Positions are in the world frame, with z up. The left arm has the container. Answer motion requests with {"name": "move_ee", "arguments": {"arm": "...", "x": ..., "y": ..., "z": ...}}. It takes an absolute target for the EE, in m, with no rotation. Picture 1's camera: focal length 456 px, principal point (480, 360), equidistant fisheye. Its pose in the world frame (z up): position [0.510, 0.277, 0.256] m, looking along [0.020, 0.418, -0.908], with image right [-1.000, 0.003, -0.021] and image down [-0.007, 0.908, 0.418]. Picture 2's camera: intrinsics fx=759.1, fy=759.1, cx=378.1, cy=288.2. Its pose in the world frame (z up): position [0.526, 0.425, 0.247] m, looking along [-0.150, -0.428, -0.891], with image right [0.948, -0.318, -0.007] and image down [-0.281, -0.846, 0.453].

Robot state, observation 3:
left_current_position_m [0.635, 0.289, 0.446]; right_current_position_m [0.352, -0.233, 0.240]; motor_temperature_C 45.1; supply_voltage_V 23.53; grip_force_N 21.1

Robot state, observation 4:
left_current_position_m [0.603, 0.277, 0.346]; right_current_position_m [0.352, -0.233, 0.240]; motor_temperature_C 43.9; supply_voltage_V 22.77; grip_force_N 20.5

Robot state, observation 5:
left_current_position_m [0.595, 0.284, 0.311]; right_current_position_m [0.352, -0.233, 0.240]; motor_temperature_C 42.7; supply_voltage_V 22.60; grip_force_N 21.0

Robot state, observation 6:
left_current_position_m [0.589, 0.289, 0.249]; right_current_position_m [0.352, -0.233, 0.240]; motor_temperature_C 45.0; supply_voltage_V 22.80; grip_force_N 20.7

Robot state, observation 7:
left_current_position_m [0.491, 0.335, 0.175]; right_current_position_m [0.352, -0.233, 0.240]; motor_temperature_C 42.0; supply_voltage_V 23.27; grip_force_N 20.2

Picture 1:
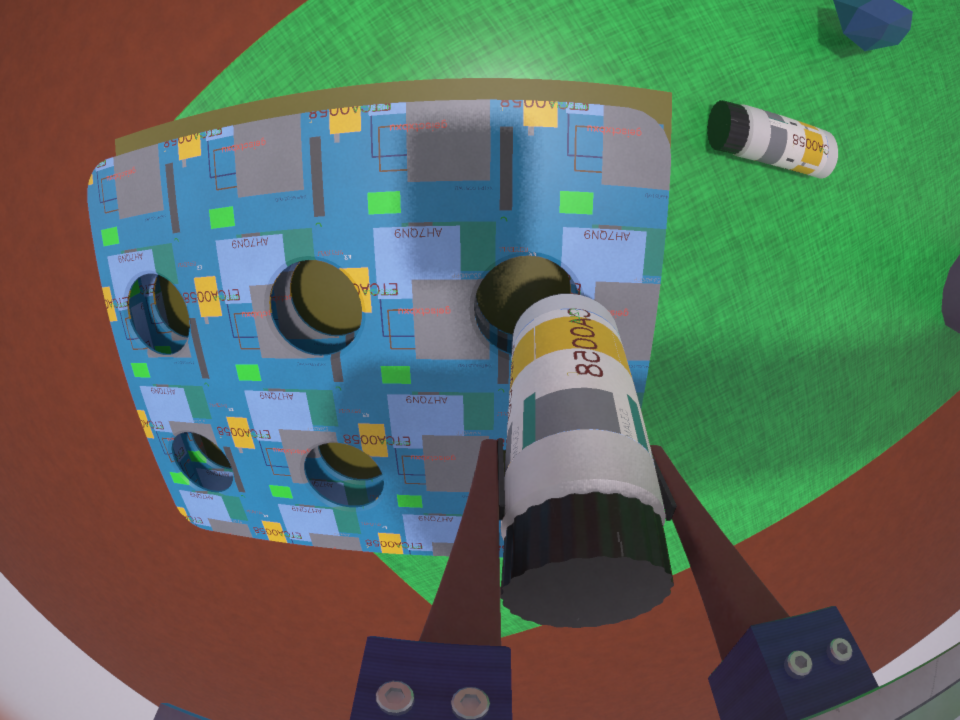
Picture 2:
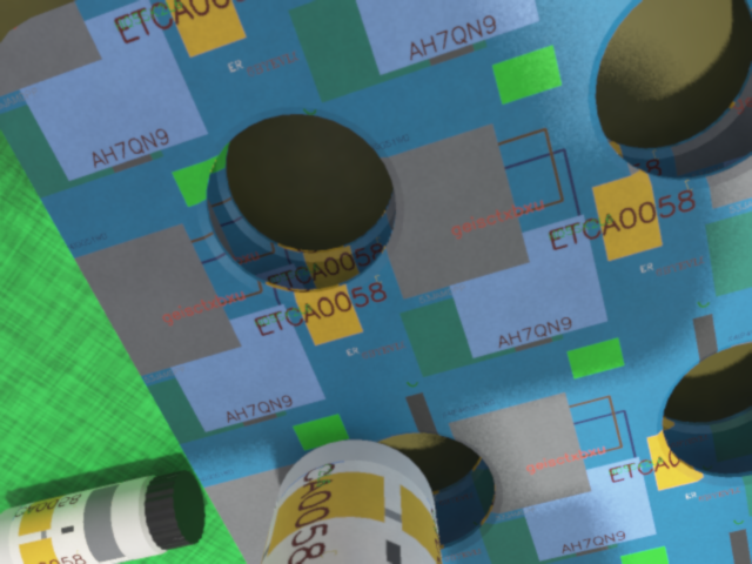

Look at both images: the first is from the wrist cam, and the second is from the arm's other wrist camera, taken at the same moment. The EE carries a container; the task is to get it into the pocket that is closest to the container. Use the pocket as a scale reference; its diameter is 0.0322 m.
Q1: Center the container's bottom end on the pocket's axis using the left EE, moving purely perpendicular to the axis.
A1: {"name": "move_ee", "arguments": {"arm": "left", "x": 0.502, "y": 0.328, "z": 0.175}}

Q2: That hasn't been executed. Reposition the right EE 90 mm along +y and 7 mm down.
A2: {"name": "move_ee", "arguments": {"arm": "right", "x": 0.352, "y": -0.143, "z": 0.233}}

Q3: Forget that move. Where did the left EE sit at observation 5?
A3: [0.595, 0.284, 0.311]
